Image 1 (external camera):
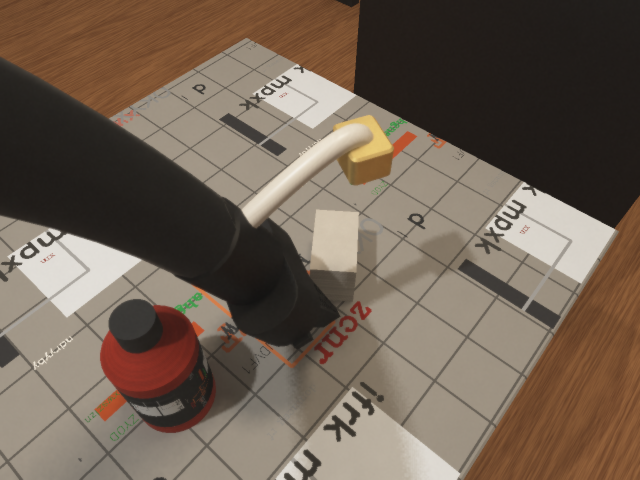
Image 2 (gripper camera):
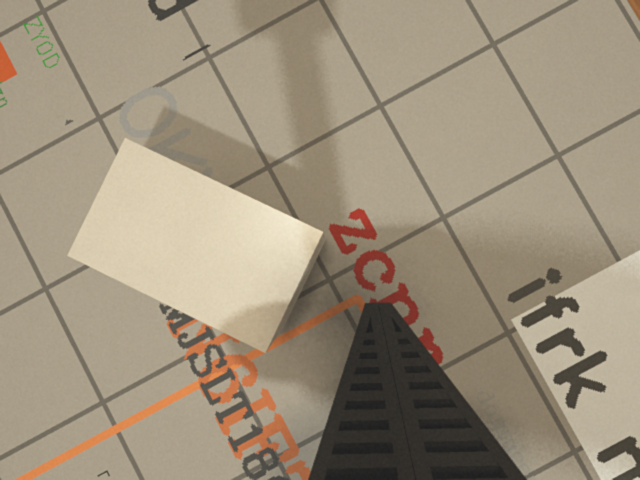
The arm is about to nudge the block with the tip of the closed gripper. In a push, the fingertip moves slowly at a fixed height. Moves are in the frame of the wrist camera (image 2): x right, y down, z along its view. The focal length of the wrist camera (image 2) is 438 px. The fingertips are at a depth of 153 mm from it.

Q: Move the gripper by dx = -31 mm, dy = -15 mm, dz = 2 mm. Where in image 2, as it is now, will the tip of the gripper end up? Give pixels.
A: [287, 279]

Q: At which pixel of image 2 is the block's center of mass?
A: [216, 245]

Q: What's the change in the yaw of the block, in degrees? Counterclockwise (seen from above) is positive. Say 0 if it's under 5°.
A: 0

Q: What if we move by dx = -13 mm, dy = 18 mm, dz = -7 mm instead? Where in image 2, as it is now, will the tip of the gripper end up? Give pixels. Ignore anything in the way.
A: [340, 381]

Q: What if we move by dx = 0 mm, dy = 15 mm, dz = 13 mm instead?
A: [373, 356]
